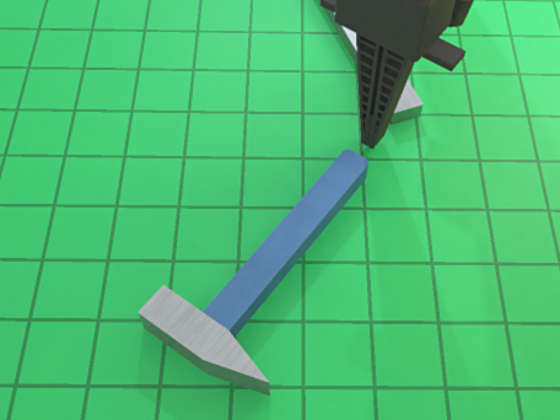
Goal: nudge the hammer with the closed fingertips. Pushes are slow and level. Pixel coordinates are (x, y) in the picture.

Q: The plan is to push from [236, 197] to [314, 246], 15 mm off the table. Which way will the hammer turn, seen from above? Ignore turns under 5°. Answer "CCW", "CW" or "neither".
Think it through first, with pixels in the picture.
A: In the picture, it goes mostly right.
The center of mass is at [209, 327].
The push's line passes above the center of mass.
Pushing right, above the center of mass, turns it clockwise.
Answer: CW
